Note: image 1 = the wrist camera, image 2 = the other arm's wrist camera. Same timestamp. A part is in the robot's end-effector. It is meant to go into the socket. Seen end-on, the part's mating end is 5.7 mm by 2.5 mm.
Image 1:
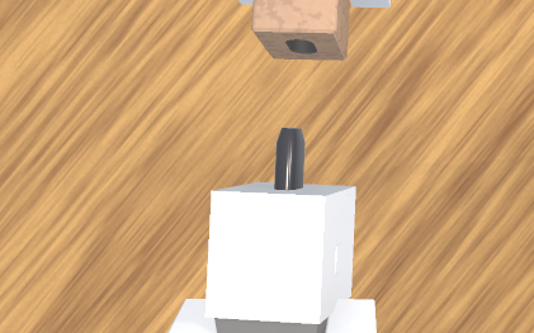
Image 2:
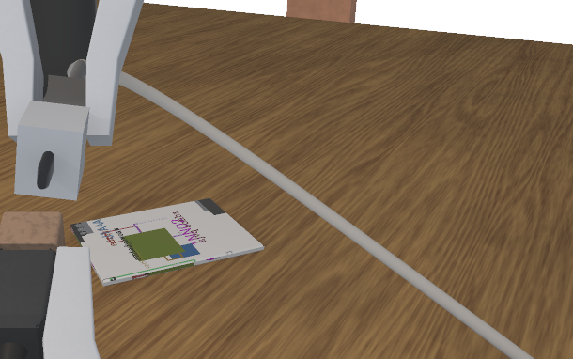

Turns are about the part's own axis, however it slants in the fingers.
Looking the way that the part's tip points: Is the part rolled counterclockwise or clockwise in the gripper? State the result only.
counterclockwise

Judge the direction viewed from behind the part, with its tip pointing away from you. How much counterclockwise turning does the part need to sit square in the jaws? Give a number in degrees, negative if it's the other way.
-7

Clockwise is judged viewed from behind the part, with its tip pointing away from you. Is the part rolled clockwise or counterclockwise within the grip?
counterclockwise

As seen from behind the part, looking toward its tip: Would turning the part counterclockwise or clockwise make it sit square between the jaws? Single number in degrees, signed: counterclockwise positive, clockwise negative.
-7
